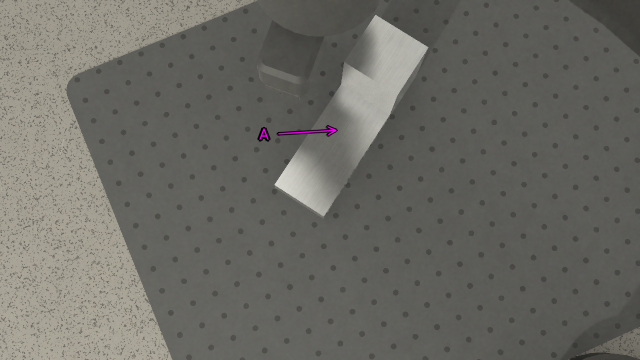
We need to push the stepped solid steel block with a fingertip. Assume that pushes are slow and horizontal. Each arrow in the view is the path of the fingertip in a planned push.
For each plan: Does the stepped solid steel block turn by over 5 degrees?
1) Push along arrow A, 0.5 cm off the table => Yes.
